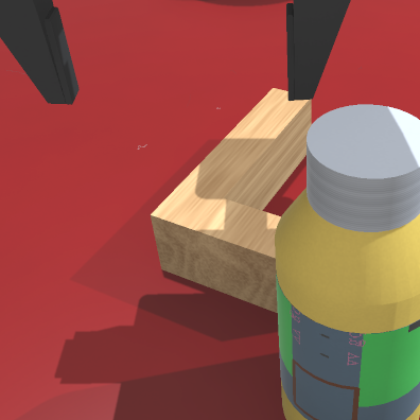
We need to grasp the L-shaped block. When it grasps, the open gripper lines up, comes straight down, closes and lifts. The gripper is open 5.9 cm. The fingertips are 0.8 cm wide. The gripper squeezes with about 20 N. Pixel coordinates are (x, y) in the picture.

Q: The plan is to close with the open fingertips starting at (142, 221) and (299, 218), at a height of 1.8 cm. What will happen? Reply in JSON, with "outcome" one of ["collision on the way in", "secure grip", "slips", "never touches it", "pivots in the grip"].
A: {"outcome": "secure grip"}
